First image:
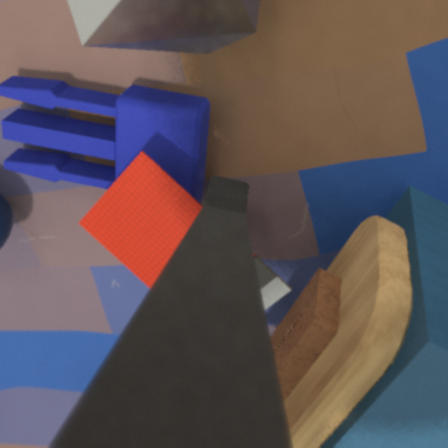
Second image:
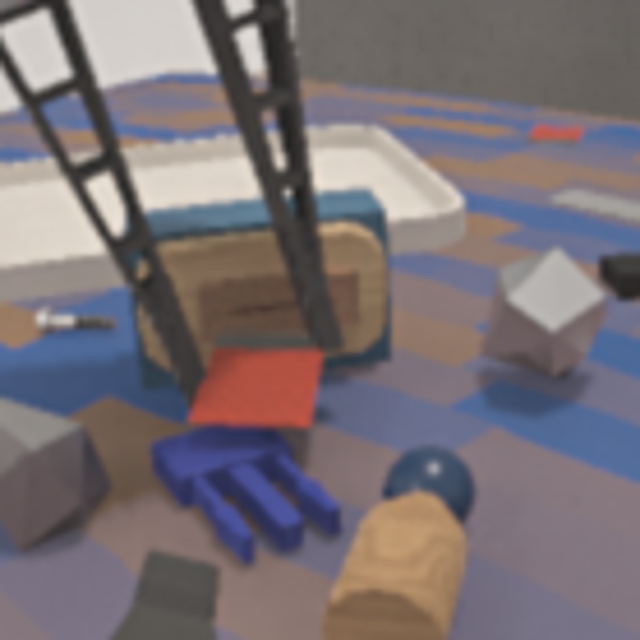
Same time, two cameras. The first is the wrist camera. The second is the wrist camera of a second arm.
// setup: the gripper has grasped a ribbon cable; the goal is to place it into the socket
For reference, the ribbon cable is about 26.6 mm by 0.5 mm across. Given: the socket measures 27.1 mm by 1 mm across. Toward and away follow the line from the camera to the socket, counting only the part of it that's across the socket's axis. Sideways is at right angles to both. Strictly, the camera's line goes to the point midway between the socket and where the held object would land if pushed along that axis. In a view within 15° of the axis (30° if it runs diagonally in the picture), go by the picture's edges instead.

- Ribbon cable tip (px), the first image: (251, 319)
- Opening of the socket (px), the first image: (273, 353)
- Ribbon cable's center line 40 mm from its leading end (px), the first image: (113, 192)
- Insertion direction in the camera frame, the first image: [0.89, 0.45, 0.05]
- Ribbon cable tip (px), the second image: (273, 329)
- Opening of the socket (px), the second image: (280, 307)
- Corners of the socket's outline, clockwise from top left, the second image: (227, 311), (332, 299), (332, 303), (228, 315)
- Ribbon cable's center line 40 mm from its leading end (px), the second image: (249, 421)
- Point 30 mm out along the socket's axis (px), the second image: (296, 353)
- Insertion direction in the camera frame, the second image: [-0.10, -0.43, 0.90]
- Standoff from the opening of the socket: 7.1 mm
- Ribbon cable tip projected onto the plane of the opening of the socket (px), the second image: (269, 319)
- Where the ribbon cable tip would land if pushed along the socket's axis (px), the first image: (281, 333)
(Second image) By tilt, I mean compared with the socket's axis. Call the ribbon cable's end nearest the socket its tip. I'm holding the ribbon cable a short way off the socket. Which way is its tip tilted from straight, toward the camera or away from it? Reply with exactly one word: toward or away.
toward
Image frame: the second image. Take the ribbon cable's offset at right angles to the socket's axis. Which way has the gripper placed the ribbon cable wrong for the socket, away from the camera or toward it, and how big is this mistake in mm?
Away from the camera, 2.2 mm.
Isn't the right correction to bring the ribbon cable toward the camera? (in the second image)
Yes
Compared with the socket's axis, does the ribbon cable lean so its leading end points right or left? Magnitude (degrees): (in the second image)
Right, 16 degrees
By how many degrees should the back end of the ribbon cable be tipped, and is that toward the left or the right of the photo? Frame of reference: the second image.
16°, toward the right.
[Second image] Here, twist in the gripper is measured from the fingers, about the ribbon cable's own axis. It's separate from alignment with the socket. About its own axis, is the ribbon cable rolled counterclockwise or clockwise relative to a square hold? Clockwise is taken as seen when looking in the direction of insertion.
Clockwise
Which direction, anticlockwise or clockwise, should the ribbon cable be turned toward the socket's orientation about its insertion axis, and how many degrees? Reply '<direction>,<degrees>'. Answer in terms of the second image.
anticlockwise,2
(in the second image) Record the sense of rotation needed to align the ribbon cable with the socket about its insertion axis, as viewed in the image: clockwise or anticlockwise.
anticlockwise
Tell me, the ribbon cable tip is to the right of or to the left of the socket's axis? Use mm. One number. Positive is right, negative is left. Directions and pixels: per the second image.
-3.5
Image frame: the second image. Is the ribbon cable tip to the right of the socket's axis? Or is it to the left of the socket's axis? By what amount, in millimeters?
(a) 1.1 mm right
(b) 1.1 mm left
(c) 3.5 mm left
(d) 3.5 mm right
c
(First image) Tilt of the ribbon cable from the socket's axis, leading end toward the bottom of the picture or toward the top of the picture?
Down
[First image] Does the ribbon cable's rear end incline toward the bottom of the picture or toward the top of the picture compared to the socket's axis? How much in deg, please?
Up, 15 degrees
